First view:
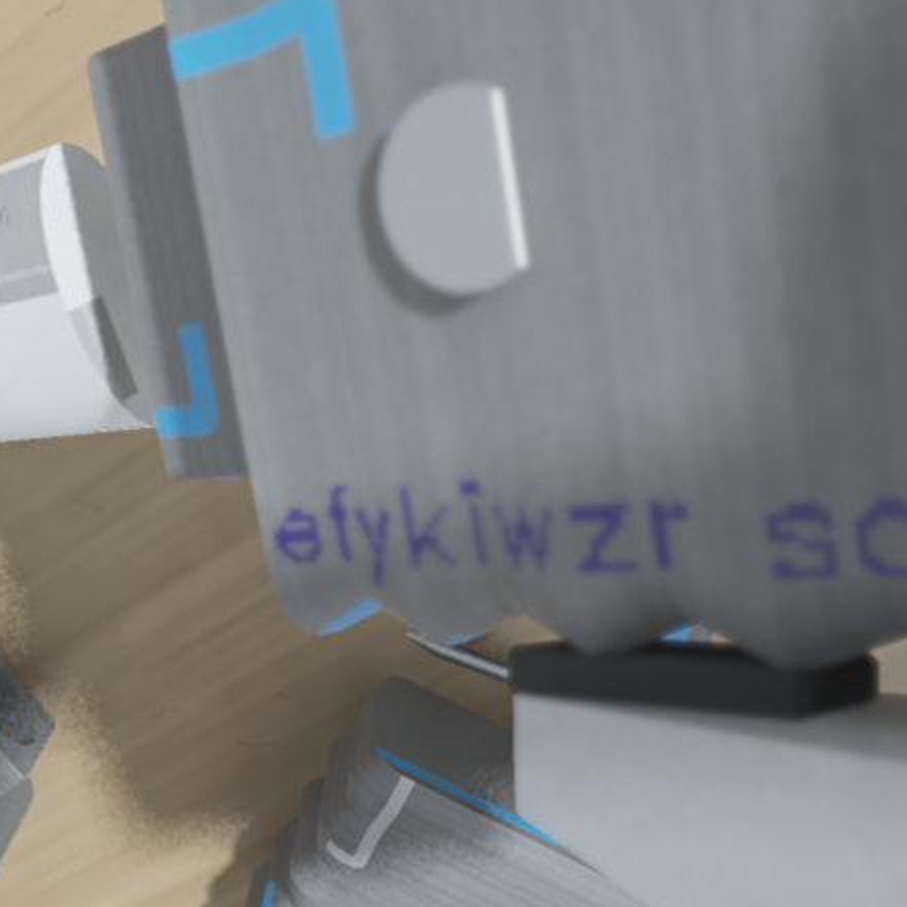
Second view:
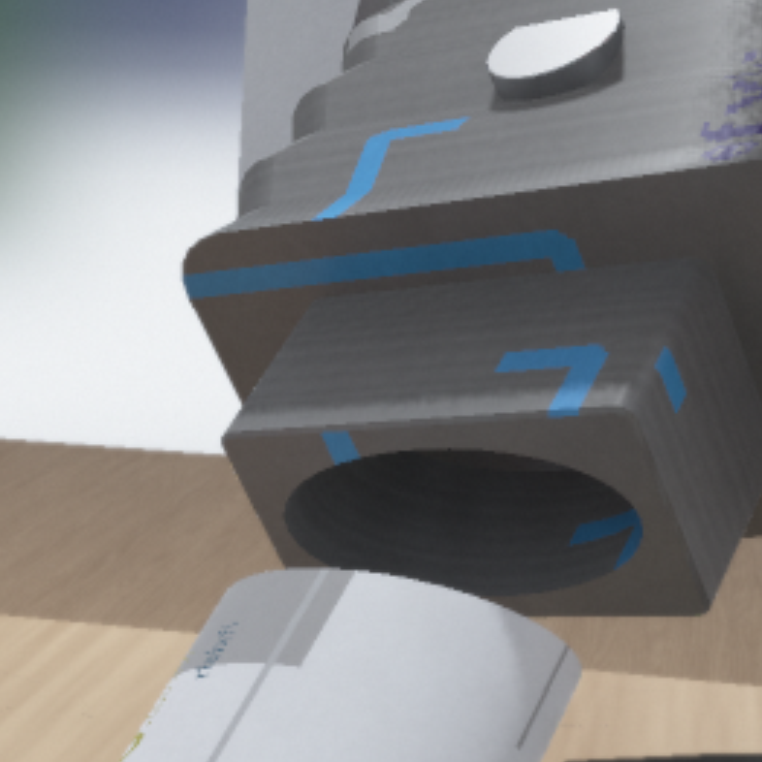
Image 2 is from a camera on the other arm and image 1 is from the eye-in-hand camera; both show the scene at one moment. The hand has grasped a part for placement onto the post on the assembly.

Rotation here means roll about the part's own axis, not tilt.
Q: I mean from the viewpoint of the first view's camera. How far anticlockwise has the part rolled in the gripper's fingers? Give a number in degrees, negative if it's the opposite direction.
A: 15
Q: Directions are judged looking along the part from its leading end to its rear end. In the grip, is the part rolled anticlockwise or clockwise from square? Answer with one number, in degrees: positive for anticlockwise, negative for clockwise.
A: -15
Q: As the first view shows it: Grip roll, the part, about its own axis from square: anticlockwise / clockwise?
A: Anticlockwise
